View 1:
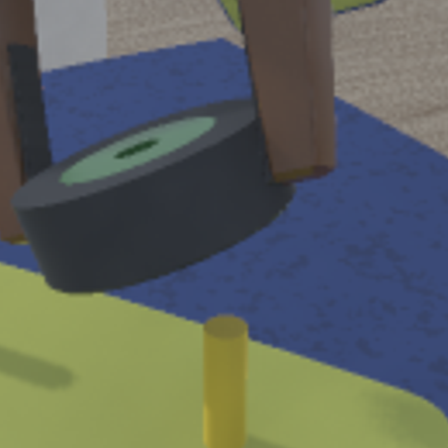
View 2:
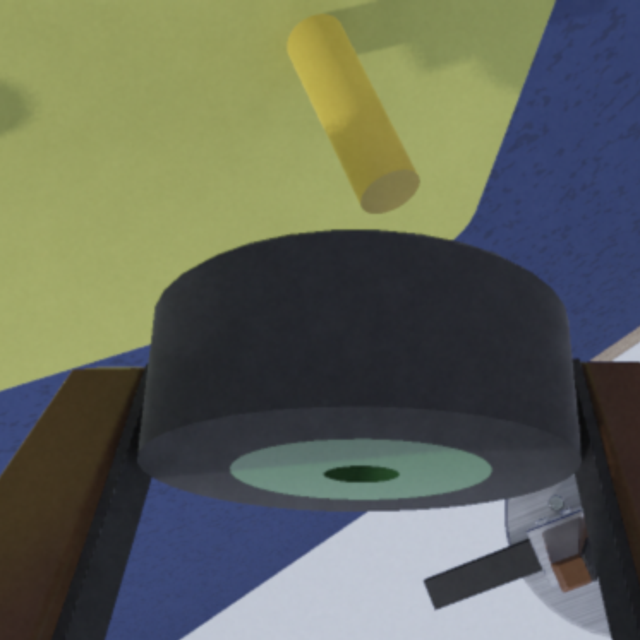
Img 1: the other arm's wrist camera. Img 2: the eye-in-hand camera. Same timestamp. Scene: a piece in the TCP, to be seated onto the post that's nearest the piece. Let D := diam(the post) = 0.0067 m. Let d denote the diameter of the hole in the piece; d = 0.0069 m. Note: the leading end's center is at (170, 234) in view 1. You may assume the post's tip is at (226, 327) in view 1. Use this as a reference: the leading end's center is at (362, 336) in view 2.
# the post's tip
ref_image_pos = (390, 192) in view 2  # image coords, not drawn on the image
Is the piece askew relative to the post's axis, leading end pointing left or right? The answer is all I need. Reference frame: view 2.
right
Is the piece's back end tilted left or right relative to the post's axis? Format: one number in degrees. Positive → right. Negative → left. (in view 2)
-22
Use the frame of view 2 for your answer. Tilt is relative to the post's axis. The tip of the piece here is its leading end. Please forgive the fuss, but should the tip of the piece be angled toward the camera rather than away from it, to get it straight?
Yes
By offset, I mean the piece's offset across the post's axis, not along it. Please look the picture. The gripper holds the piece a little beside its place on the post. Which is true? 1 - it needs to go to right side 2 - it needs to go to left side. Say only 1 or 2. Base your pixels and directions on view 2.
1
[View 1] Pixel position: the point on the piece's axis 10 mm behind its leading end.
(145, 171)
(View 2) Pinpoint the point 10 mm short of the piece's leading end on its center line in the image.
(362, 436)
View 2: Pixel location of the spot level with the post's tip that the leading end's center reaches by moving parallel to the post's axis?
(311, 222)
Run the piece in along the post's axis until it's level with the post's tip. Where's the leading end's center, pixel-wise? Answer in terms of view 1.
(172, 315)
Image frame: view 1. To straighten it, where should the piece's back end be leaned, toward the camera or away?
It should be leaned toward the camera.
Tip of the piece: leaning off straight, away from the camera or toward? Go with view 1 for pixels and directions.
Toward
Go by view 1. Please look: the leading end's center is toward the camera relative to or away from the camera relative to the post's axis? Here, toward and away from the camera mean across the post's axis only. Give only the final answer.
away
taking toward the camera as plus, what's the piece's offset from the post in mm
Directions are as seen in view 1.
-3 mm
